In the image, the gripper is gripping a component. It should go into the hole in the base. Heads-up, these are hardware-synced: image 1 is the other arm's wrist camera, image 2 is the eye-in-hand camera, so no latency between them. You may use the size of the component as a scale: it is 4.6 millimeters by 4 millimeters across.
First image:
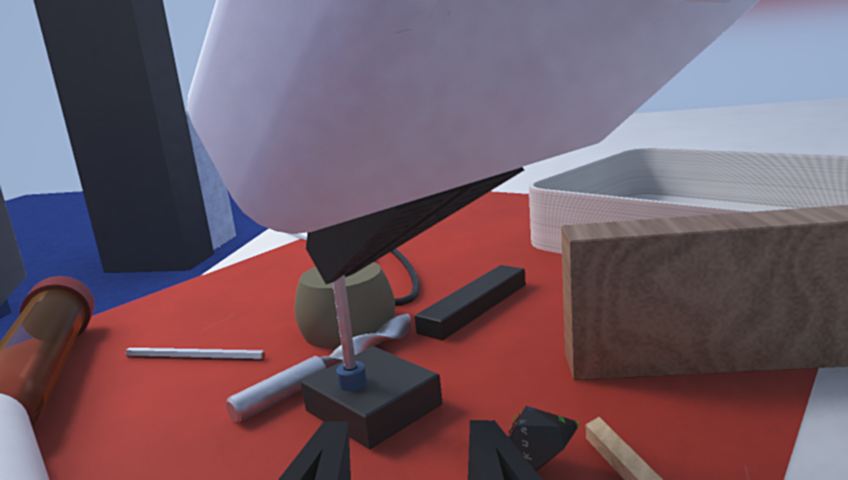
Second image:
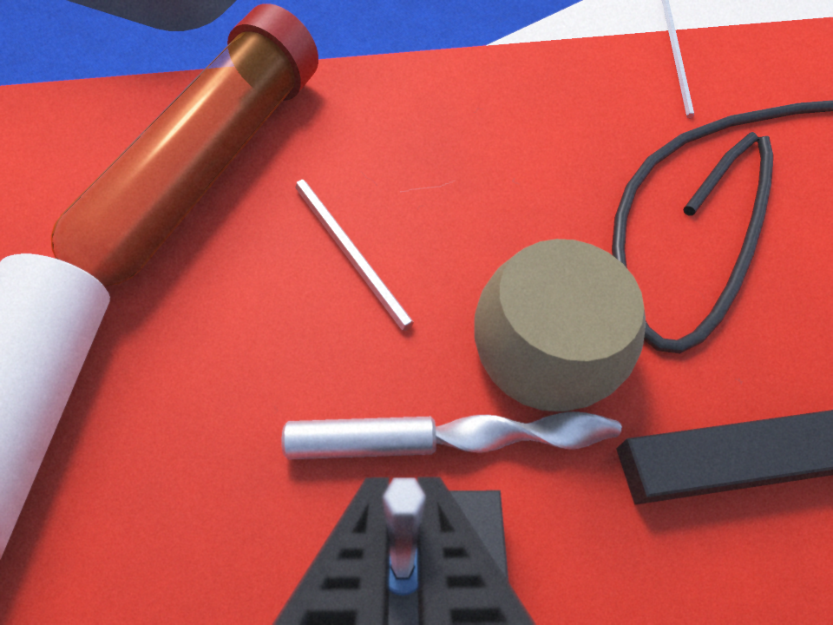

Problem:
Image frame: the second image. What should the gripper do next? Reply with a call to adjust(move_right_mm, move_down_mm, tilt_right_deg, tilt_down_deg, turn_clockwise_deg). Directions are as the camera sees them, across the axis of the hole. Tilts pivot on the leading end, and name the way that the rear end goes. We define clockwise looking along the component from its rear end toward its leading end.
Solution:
adjust(0.0, 0.0, 0, 0, 0)
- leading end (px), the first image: [350, 366]
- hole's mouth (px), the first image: [350, 367]
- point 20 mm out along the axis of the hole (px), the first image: [342, 314]
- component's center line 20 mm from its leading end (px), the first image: [343, 314]
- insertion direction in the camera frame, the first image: [0.09, 0.95, 0.29]
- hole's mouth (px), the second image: [402, 567]
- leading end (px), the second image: [402, 567]
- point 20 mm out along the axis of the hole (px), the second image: [402, 554]
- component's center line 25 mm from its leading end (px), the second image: [402, 551]
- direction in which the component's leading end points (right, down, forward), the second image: [-0.02, 0.50, 0.86]
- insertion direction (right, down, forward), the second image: [-0.02, 0.51, 0.86]
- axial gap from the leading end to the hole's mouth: 0.2 mm
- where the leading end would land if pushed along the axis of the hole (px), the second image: [402, 567]
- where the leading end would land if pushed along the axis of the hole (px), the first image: [350, 367]
